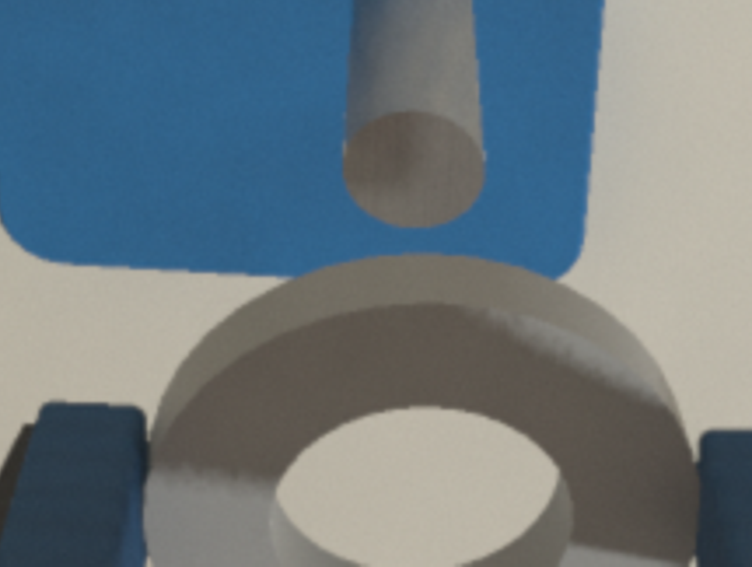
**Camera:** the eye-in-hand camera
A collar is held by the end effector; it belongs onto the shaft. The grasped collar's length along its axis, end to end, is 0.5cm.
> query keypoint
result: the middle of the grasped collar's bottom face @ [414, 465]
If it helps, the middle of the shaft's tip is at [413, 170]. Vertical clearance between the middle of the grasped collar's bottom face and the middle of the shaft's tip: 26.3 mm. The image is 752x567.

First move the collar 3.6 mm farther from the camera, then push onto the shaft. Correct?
Not yet. That move goes the wrong way. Tilt the collar's tail end 5 deg left, pivoting on its leading end. Move the collar 3.6 mm closer to the camera. Then push it straight on.
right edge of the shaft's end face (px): [484, 172]
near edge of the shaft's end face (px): [412, 110]
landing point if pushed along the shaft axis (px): [412, 207]
